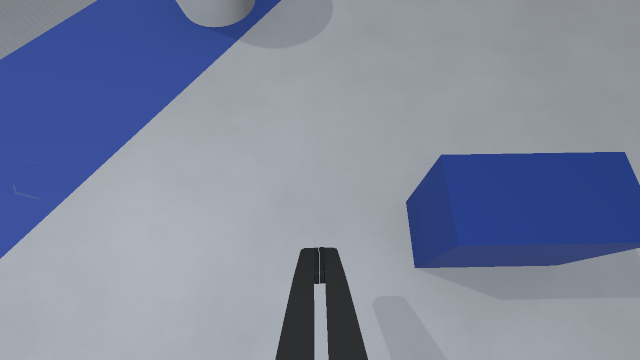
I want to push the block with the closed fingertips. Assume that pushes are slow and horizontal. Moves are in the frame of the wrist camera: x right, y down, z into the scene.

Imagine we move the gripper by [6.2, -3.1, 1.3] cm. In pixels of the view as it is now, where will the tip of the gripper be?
[459, 175]

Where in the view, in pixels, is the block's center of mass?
[506, 217]

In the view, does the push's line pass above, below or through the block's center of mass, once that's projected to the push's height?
Above it

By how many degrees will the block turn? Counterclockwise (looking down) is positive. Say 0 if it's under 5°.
-6

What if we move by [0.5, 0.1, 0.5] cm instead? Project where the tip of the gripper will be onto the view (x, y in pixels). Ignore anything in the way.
[330, 251]
